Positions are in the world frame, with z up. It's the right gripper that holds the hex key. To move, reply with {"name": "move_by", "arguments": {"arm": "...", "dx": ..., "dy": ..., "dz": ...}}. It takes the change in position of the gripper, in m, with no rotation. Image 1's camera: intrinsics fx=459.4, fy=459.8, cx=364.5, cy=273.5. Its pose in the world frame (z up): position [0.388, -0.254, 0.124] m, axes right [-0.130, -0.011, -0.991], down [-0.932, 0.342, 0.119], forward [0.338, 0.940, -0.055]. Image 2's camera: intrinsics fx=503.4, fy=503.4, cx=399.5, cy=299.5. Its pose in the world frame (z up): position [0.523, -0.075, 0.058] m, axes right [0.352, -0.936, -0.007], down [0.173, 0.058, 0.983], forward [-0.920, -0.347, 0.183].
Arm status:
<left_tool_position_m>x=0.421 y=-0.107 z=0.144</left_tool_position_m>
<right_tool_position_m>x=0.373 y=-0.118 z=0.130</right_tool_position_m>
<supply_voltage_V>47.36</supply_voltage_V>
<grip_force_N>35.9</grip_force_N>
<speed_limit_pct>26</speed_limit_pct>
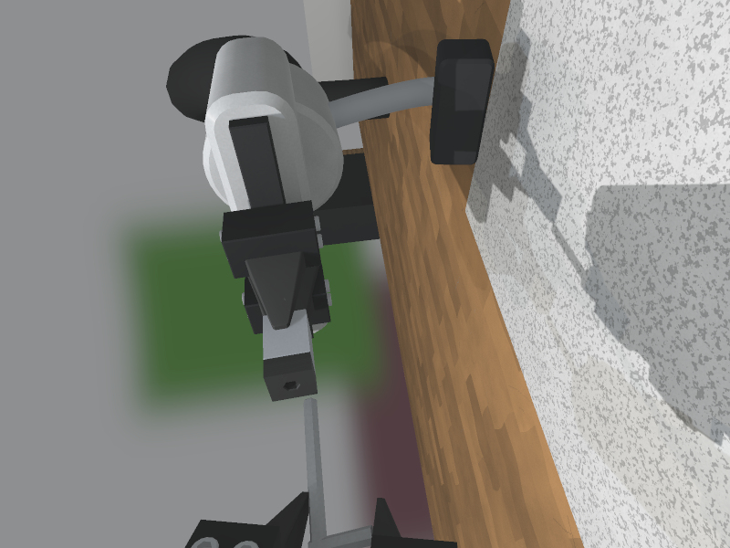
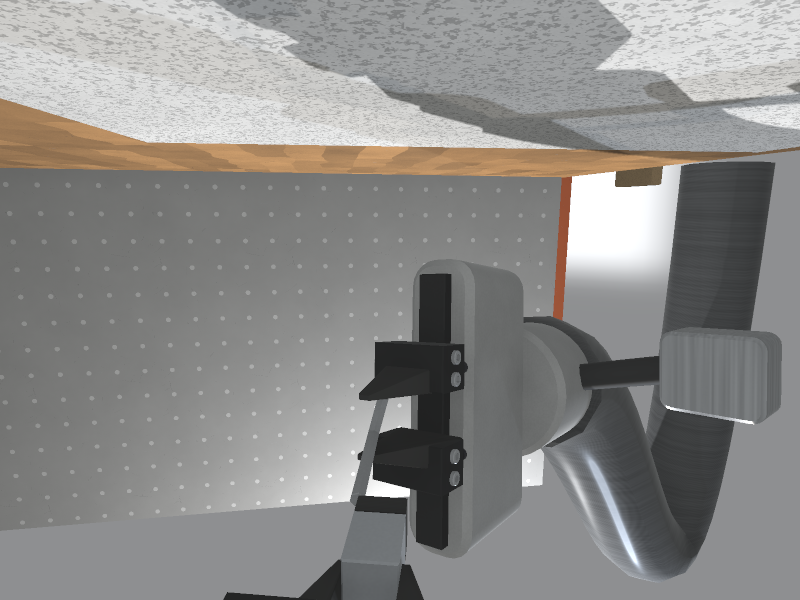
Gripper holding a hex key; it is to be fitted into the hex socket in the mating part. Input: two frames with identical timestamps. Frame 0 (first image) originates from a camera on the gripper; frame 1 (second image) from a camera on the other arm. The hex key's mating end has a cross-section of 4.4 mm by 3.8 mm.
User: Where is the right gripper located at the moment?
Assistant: x=0.373 y=-0.118 z=0.130
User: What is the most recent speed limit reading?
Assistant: 26%
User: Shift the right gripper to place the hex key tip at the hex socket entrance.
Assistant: {"name": "move_by", "arguments": {"arm": "right", "dx": 0.004, "dy": -0.006, "dz": 0.004}}
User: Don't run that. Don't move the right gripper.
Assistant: {"name": "move_by", "arguments": {"arm": "right", "dx": 0.000, "dy": 0.000, "dz": 0.000}}
